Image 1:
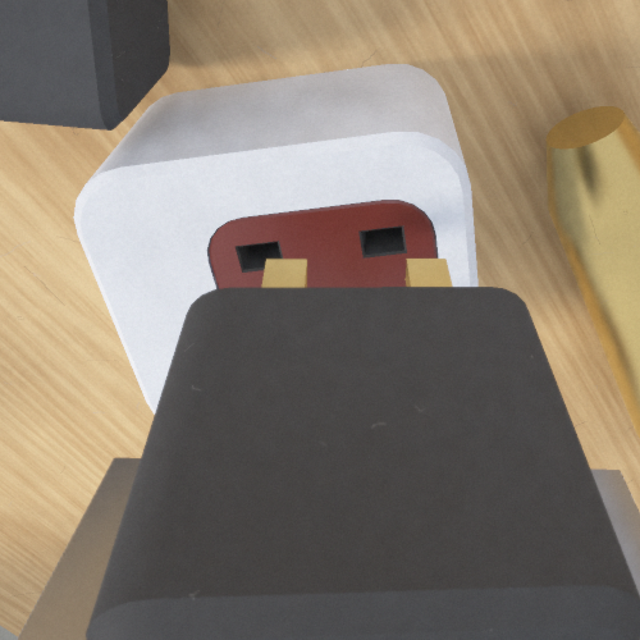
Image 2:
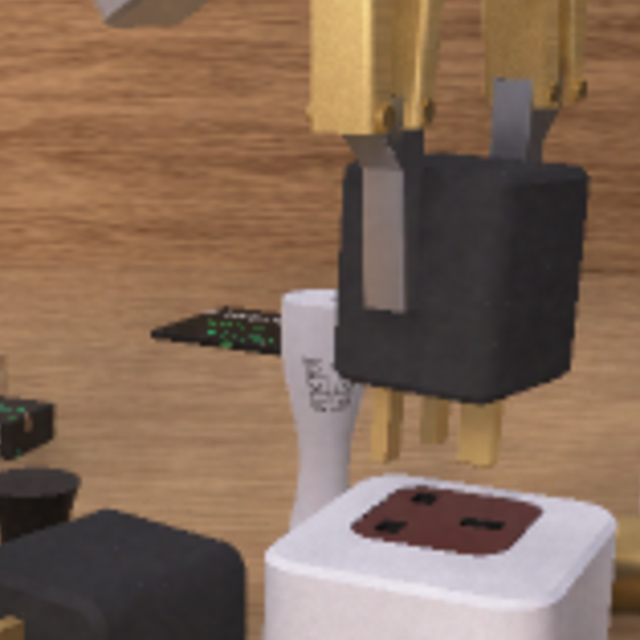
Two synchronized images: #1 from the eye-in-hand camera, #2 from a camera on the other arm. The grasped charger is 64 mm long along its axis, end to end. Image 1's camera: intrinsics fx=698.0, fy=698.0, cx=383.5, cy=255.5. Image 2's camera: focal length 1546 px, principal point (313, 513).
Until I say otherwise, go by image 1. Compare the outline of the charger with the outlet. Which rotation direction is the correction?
Counterclockwise
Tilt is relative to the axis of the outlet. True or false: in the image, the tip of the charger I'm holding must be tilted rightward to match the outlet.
True
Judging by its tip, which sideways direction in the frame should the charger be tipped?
Right
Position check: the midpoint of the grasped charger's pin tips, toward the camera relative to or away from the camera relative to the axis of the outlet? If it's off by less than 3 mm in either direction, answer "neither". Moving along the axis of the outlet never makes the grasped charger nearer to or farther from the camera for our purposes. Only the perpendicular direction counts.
Toward
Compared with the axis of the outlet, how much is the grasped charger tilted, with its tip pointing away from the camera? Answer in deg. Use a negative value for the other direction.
0
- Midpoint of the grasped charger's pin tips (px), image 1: (356, 315)
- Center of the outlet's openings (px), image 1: (330, 293)
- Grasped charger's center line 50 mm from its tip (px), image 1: (365, 597)
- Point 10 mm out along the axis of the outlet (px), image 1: (327, 326)
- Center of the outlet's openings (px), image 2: (448, 518)
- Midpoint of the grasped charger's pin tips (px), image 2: (447, 458)
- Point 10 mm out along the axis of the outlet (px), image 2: (451, 475)
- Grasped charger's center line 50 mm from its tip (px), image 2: (464, 230)
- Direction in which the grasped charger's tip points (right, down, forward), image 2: [-0.05, 0.95, 0.29]
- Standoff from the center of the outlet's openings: 11.9 mm
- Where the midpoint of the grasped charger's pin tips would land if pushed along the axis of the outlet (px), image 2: (444, 509)
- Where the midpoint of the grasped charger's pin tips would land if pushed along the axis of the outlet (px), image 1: (357, 277)
